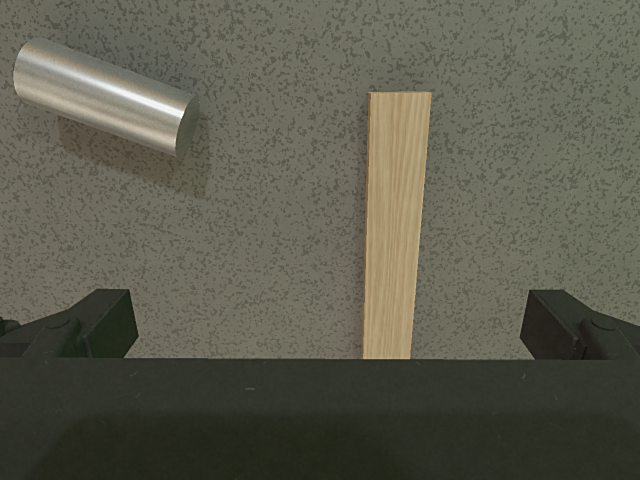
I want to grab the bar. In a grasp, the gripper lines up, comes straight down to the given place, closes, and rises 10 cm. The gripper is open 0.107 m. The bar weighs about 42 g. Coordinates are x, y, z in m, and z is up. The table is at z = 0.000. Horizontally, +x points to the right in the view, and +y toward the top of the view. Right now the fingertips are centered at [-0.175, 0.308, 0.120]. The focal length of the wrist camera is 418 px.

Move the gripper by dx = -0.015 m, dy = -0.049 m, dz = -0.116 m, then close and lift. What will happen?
A finger hits the bar on the way in.
